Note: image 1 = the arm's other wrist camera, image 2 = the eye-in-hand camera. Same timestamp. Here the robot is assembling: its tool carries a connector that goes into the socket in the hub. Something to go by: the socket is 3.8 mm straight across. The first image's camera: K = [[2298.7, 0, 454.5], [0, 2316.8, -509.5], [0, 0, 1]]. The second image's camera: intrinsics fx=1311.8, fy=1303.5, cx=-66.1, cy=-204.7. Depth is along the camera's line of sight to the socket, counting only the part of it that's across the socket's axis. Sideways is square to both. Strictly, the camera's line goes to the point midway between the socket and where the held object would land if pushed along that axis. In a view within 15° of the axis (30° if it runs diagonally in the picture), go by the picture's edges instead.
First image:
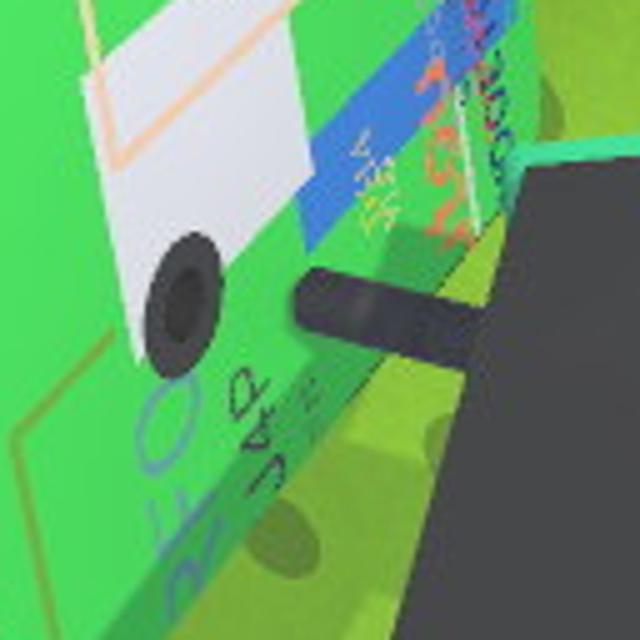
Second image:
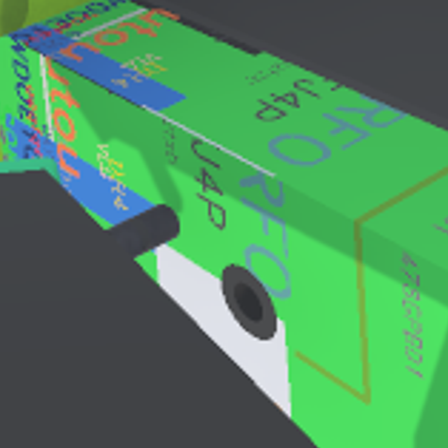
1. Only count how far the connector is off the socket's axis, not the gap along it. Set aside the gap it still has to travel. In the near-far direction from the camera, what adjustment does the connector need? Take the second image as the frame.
Move it nearer the camera.
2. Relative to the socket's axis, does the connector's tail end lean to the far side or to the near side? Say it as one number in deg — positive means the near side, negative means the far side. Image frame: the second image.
+3
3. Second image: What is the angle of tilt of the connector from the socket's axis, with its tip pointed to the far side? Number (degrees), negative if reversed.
+3
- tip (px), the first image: (303, 296)
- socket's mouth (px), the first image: (184, 305)
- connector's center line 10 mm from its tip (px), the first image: (460, 336)
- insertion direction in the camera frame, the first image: [-0.88, 0.00, 0.47]
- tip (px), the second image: (171, 218)
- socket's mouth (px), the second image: (248, 301)
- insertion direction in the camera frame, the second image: [0.84, -0.24, 0.48]
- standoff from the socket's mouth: 1.1 mm
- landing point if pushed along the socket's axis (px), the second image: (179, 214)
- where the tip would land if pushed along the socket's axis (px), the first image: (286, 293)
